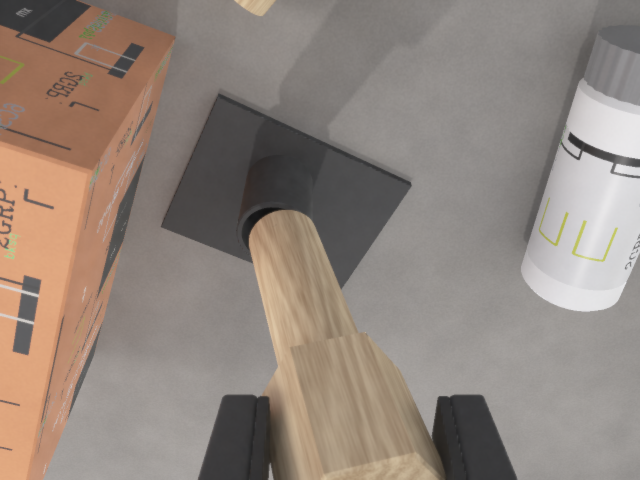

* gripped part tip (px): (283, 239)
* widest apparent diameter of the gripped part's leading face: 69 px
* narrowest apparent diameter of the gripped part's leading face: 56 px
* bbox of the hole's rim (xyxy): [241, 207, 306, 260]
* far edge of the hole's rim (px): (271, 260)
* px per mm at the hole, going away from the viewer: 3.0
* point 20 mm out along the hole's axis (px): (269, 279)
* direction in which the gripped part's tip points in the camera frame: [-0.23, -0.55, 0.80]
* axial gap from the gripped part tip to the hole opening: 10.3 mm
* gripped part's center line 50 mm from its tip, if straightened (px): (270, 386)
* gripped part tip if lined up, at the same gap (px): (271, 256)
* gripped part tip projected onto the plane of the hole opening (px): (284, 217)
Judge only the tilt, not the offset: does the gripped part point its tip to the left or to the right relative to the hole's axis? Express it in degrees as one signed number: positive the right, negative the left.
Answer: -13
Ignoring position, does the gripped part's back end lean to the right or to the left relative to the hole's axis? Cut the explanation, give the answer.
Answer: right
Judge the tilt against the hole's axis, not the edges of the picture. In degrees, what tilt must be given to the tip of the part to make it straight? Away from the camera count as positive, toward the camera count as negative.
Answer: -2°
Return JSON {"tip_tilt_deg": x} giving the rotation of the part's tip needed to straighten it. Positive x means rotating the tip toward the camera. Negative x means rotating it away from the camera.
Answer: {"tip_tilt_deg": 2}
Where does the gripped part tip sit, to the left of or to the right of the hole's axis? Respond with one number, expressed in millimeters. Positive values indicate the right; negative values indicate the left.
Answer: 2.5
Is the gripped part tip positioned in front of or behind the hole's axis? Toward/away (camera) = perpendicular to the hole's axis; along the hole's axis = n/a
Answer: in front
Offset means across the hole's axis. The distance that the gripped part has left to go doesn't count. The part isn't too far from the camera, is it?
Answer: No, it isn't.
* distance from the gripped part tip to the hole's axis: 6.5 mm
